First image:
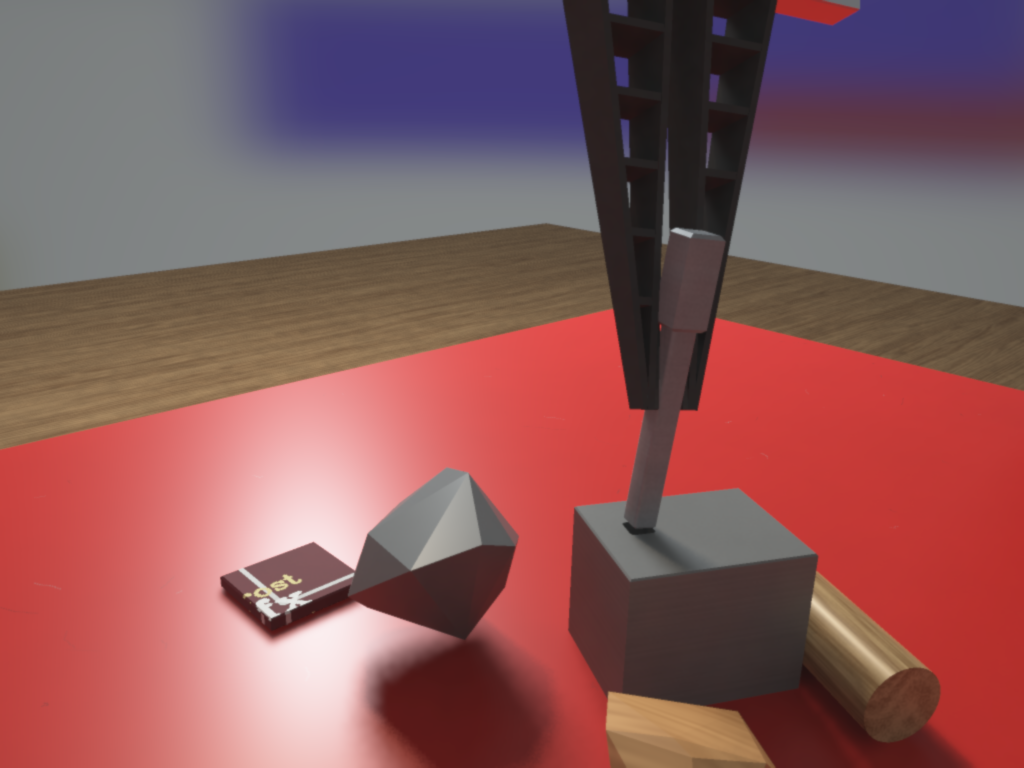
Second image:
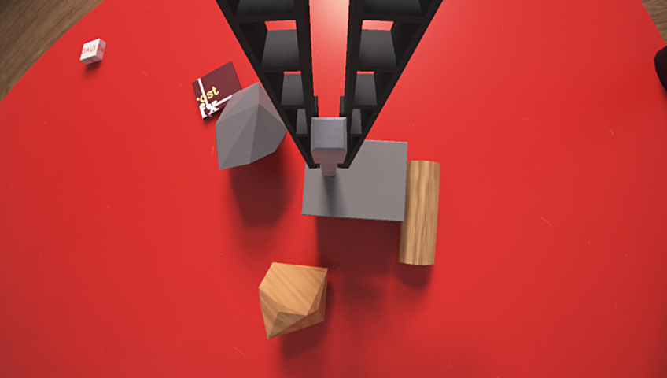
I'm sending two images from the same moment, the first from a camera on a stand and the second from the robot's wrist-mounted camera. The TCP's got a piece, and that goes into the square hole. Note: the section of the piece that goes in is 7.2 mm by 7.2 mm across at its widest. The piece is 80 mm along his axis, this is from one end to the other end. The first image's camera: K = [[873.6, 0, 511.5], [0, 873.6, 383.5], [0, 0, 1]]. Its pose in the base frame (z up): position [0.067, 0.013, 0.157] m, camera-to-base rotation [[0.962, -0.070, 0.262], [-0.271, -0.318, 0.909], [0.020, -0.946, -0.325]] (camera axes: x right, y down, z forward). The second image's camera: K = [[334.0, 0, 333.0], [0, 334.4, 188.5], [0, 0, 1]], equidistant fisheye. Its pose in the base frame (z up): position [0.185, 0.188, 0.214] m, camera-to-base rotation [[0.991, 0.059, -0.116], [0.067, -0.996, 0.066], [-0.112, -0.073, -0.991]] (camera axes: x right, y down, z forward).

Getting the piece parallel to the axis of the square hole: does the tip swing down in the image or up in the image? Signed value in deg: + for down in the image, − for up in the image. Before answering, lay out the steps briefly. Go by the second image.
Tip at [328, 169]
50 mm back along its center line: [328, 152]
If it were straight, that would be at [312, 151]
The difference has a component of 1.1 px down in the image
At about 2.66 px/mm, that's 1.1 / 2.66 = 0.4 mm
Its back end leans asin(0.4 / 50) = 0° that way
Final answer: 0

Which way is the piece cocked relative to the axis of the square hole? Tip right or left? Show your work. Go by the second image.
Tip at [328, 169]
50 mm back along its center line: [328, 152]
If it were straight, that would be at [312, 151]
The difference has a component of 16.7 px right
At about 2.67 px/mm, that's 16.7 / 2.67 = 6.3 mm
Its back end leans asin(6.3 / 50) = 7° that way, so its tip points left
Final answer: Left
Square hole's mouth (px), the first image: [638, 527]
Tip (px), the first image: [639, 522]
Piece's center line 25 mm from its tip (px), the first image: [656, 438]
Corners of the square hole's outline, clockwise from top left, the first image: [620, 522], [645, 519], [656, 532], [631, 535]
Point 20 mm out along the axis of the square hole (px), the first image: [643, 461]
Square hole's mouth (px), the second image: [329, 169]
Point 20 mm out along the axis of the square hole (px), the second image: [323, 163]
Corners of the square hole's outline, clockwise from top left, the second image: [322, 161], [336, 162], [335, 176], [321, 176]
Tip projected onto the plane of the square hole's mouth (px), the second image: [329, 169]
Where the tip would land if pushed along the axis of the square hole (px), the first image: [639, 527]
